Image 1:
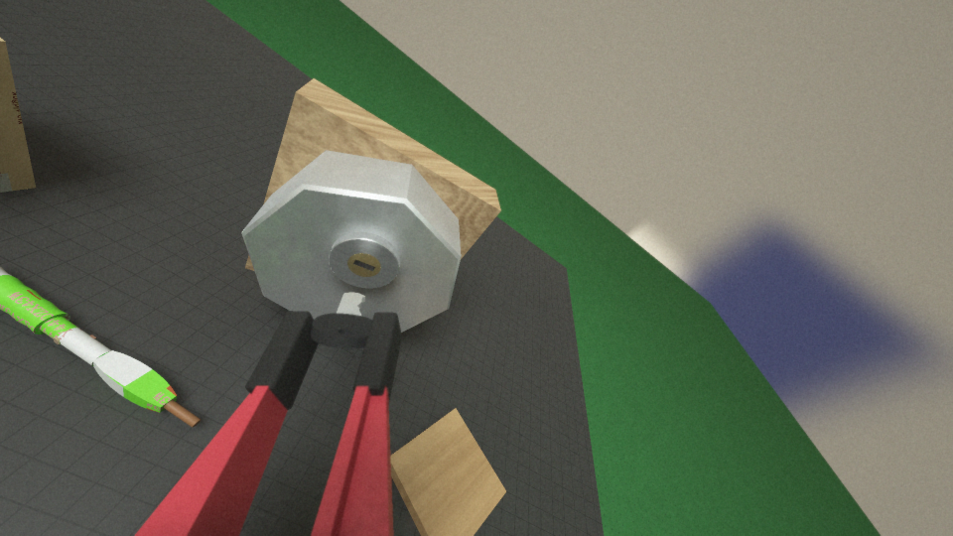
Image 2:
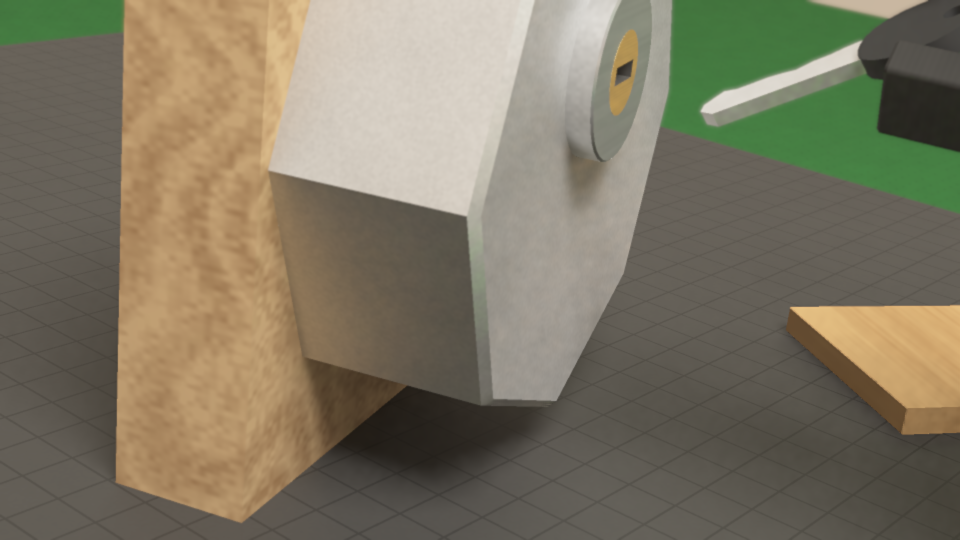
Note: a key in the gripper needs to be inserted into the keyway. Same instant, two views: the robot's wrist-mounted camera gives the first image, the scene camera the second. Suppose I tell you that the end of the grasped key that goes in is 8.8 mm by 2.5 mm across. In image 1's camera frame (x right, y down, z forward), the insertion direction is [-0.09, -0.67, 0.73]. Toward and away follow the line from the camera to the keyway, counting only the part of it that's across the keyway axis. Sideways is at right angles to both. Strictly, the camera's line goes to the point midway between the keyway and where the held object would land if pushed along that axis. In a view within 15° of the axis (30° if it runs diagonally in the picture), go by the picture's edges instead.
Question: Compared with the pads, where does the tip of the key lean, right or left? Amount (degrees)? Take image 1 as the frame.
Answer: Left, 15 degrees
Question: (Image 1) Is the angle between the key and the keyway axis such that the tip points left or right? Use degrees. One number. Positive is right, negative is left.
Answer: 0
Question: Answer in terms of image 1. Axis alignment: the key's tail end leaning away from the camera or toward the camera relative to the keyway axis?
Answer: Toward
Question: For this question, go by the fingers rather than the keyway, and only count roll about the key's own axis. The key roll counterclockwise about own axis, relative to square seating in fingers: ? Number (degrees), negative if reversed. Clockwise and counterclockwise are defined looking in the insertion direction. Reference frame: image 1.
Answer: -12
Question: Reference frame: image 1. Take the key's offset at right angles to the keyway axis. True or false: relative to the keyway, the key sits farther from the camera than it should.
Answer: True
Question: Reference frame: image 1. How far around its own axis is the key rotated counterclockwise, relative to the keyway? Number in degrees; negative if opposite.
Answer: 15
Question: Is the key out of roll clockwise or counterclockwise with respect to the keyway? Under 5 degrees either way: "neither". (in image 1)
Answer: Counterclockwise
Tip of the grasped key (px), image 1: (354, 295)
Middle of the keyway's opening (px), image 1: (364, 265)
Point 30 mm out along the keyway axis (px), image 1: (350, 316)
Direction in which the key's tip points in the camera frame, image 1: [-0.30, -0.21, 0.93]
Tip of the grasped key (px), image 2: (705, 114)
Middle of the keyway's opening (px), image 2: (623, 72)
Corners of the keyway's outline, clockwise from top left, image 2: (616, 68), (633, 58), (630, 77), (614, 86)
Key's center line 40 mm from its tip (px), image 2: (935, 30)
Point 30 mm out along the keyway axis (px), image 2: (798, 105)
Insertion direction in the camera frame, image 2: [-0.92, -0.22, 0.32]
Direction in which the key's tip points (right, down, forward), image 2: [-0.80, 0.27, 0.54]
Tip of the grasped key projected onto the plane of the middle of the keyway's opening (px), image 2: (620, 98)
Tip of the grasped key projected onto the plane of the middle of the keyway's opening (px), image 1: (361, 271)
